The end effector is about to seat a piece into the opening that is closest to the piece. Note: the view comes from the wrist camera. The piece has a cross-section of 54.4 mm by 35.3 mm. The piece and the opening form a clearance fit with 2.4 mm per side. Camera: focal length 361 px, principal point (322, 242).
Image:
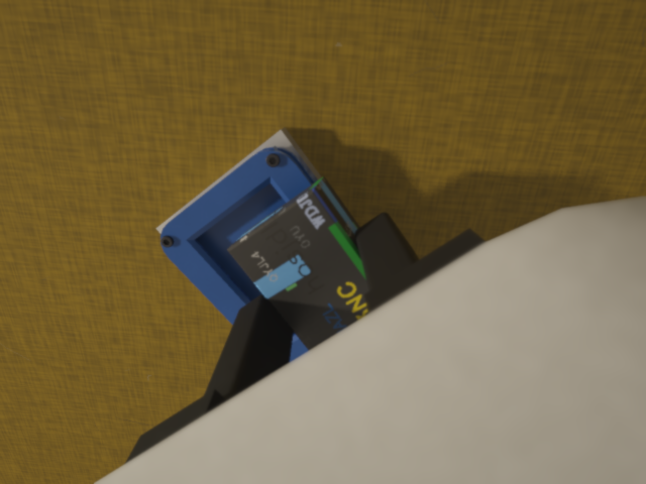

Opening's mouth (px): (278, 270)
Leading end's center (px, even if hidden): (329, 262)
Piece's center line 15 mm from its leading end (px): (322, 280)
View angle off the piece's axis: 25 degrees
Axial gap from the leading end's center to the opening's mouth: 7.3 mm
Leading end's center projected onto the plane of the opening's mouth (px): (330, 254)
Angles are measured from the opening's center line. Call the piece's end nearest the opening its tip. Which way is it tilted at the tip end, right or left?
right
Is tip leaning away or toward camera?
away
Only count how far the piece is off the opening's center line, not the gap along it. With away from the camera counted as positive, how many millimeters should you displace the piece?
12.9 mm
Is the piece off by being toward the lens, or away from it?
Toward the lens, 12.9 mm.
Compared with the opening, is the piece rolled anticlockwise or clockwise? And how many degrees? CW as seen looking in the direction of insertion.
0 degrees
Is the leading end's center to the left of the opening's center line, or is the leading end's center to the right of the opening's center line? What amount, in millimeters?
18.1 mm right
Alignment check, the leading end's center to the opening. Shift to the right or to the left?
Left
